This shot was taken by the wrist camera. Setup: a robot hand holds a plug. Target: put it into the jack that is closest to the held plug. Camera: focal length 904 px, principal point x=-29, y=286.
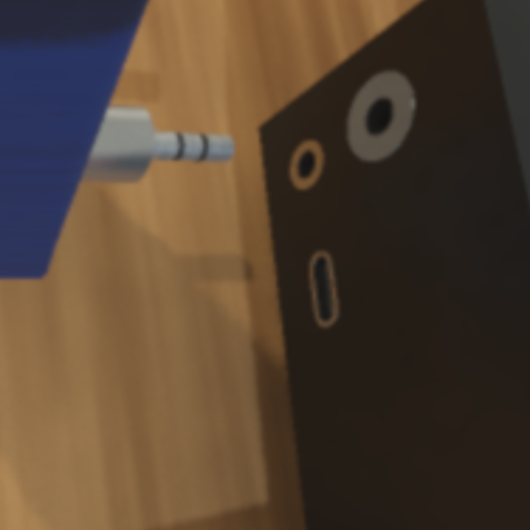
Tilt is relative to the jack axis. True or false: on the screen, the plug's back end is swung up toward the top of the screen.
False
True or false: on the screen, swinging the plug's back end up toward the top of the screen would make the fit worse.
False
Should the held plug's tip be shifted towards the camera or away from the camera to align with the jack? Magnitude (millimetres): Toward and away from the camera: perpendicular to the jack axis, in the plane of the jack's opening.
0.4 mm away
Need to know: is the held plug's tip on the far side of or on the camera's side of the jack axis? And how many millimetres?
0.4 mm to the camera's side
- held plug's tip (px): x=228, y=149
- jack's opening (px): x=306, y=164
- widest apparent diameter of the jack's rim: 30 px
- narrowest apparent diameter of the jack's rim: 18 px
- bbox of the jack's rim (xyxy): [297, 150, 316, 179]
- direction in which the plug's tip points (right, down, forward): [0.94, -0.01, 0.34]
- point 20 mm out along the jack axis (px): x=175, y=141
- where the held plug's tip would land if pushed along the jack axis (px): x=308, y=163
